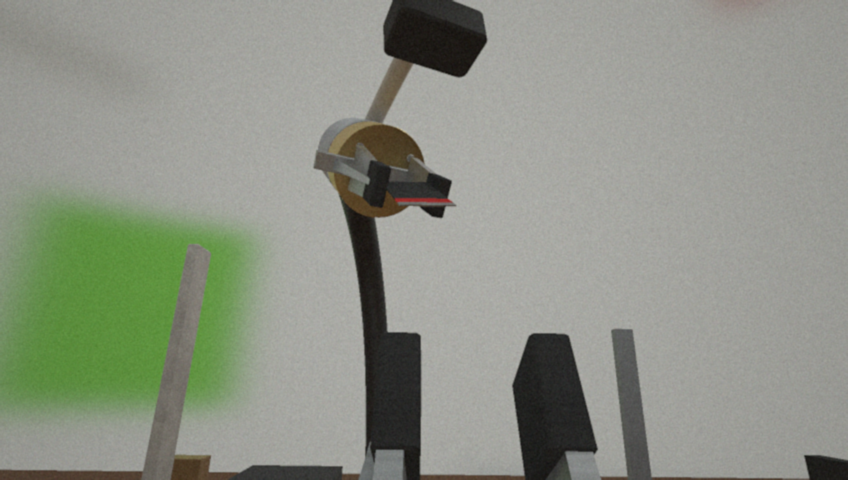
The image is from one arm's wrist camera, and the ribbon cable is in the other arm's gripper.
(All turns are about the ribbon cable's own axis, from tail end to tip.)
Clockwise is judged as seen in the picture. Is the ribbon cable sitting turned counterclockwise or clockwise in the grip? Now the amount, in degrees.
10° counterclockwise
